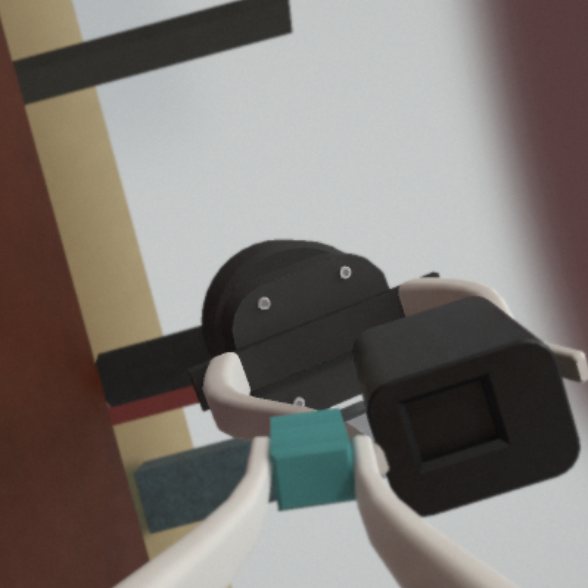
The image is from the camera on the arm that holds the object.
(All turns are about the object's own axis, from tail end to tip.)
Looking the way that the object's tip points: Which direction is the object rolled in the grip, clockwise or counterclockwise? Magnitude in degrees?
7 degrees counterclockwise

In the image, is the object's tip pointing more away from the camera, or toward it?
Away
